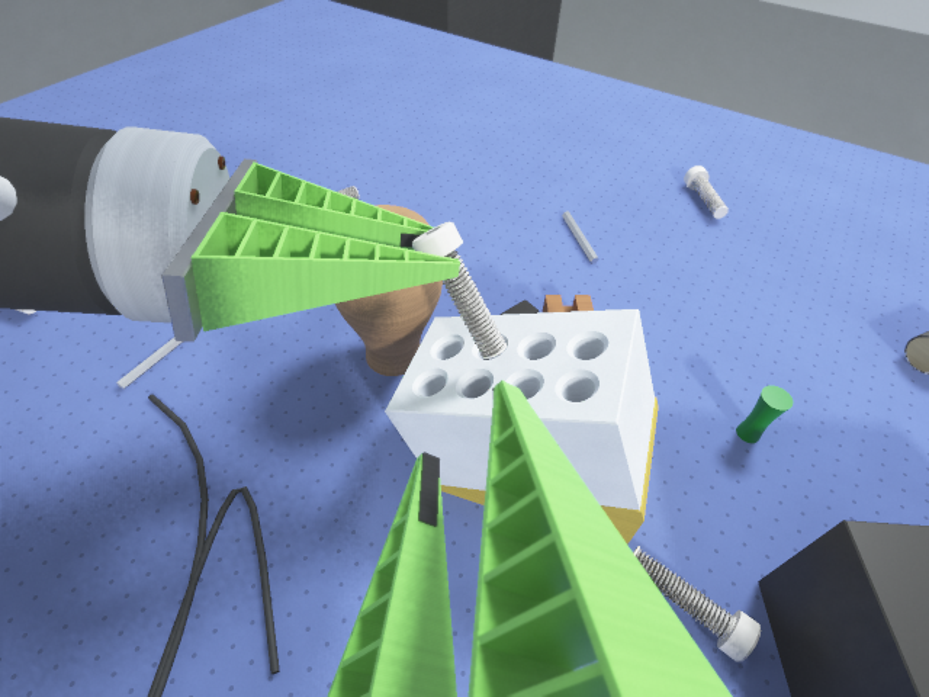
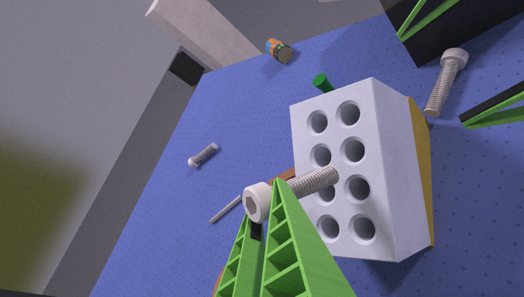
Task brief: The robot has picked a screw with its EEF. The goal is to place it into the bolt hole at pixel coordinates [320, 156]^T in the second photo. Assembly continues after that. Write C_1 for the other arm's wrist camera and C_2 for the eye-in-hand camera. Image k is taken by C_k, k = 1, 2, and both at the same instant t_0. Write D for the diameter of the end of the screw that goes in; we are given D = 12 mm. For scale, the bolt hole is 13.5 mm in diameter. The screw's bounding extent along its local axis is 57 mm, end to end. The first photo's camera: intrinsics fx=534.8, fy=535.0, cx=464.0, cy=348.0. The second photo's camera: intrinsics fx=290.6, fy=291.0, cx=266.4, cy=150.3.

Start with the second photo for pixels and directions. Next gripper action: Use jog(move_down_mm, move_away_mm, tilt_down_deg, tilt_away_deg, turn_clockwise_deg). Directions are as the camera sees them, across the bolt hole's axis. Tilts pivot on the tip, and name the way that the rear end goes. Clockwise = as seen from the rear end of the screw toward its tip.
jog(-10.4, 14.8, -17, -12, 0)
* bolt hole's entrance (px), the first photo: (536,345)
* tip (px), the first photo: (494,351)
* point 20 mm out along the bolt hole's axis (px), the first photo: (524,311)
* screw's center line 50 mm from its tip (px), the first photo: (439,246)
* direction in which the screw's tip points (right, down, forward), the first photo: [0.46, 0.83, 0.31]
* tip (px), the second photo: (332,174)
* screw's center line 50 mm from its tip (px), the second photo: (262,201)
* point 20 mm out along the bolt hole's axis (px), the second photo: (301,154)
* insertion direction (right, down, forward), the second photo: [0.69, 0.07, 0.72]
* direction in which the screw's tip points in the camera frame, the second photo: [0.81, -0.22, 0.54]
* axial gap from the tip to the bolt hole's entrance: 9.4 mm
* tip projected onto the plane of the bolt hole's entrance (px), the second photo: (340,174)
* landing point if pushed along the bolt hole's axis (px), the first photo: (501,366)
